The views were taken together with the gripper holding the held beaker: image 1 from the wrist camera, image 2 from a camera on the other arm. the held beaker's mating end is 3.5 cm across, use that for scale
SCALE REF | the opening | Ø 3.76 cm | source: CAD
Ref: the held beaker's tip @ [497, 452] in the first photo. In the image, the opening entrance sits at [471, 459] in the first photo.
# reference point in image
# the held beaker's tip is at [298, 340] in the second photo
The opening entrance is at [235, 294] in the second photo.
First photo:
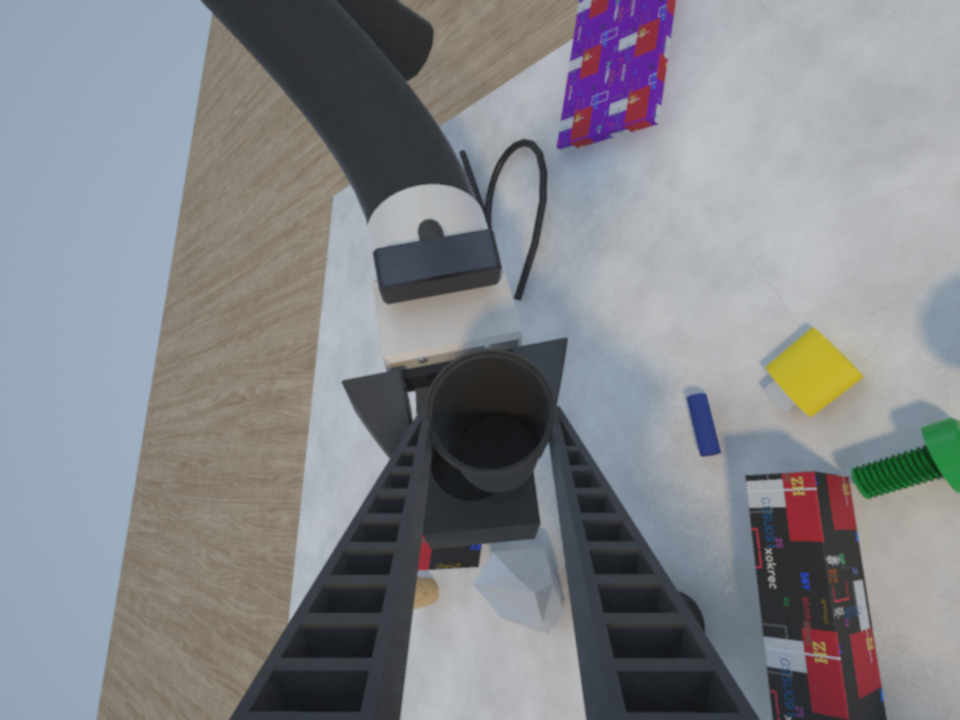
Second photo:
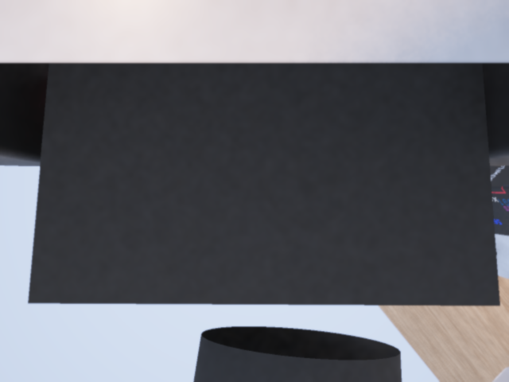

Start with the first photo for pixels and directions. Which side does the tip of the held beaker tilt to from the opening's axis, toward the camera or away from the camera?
Away
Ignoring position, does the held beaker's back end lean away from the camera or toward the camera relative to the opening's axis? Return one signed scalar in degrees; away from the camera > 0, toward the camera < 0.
-2
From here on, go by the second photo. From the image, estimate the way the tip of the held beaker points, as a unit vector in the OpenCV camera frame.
[0.07, -0.99, 0.15]
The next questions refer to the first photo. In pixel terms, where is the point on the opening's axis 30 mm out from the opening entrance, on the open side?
[469, 437]
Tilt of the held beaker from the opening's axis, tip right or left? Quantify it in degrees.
Right, 3°
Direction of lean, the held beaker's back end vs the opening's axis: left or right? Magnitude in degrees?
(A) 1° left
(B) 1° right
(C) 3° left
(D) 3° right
C
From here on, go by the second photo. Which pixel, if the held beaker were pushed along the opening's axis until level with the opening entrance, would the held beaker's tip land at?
[298, 295]
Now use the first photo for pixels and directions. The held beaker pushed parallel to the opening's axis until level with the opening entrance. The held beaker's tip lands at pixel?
[497, 457]
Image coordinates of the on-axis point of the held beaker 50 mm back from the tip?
[491, 416]
